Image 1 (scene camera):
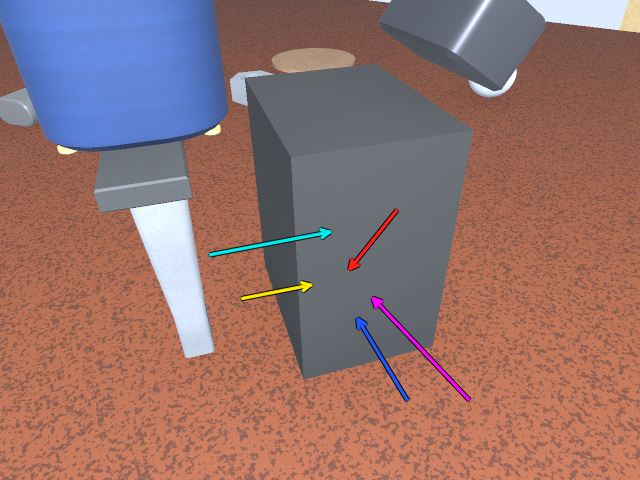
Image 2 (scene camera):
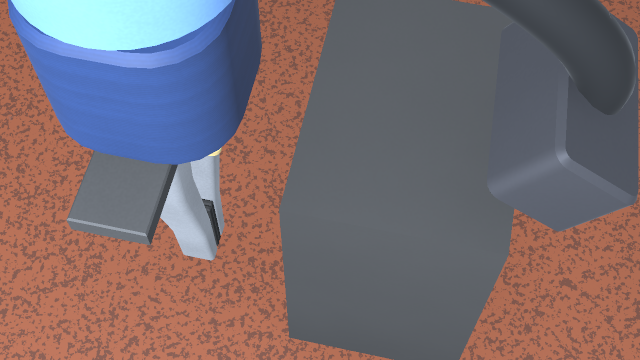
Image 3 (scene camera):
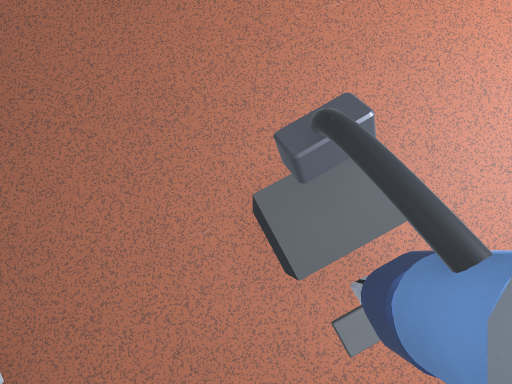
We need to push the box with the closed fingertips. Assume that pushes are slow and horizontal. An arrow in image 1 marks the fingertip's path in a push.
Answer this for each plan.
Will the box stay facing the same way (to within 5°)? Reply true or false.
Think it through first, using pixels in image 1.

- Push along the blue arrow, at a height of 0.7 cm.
Center of mass: [341, 215]
Path: [406, 399] to [358, 319]
The line of the push goes through the center of mass.
That leaves almost no lever to turn it.
Answer: true
